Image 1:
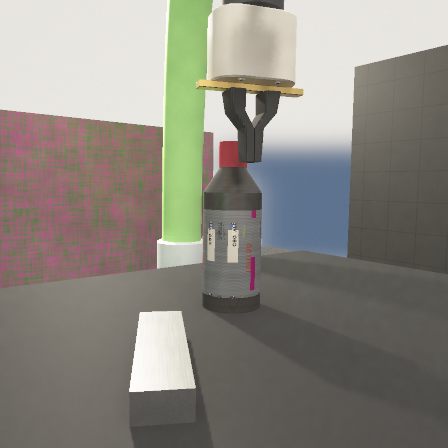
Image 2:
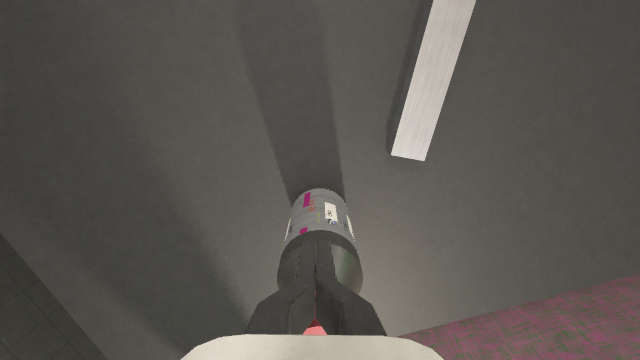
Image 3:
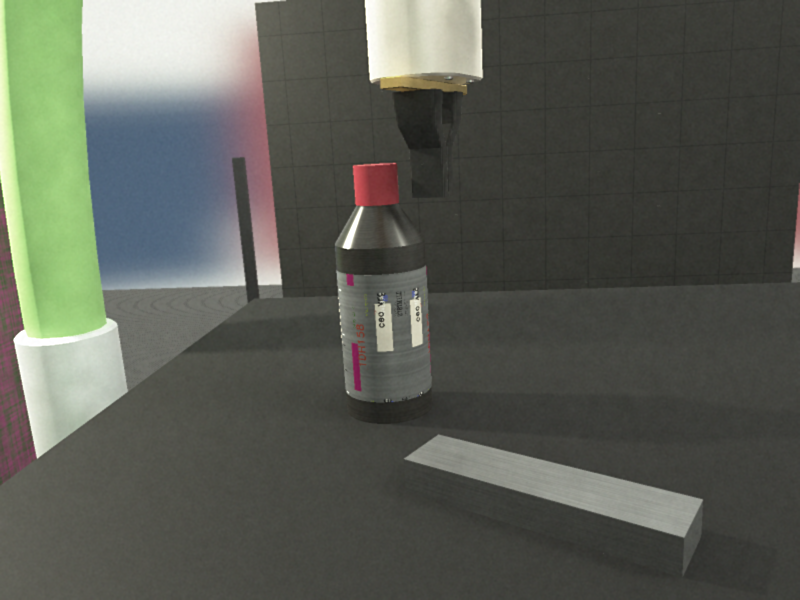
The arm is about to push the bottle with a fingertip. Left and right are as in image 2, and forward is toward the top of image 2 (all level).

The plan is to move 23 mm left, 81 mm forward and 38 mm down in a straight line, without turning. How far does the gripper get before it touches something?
All the way
